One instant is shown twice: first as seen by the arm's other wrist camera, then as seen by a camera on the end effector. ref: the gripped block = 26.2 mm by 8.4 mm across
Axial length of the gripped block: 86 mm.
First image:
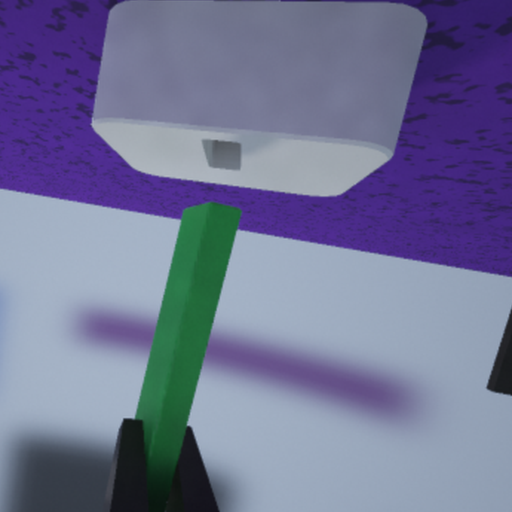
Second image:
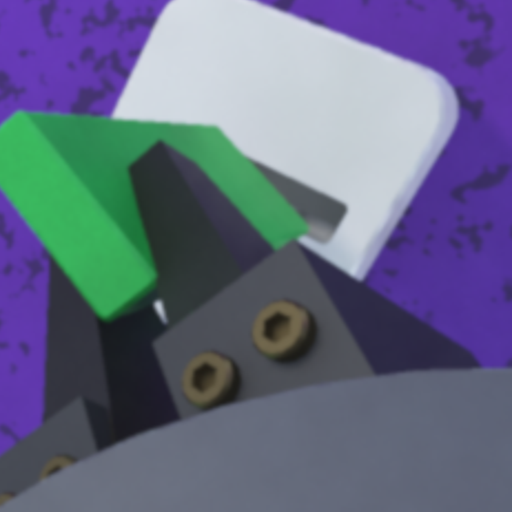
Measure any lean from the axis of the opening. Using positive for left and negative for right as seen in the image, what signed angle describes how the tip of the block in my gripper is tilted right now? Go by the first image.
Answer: -2.3°
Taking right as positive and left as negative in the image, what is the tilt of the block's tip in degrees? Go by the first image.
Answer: 2.3°
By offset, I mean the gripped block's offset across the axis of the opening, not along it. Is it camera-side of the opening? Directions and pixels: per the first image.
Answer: No.
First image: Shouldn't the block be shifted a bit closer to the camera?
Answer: Yes
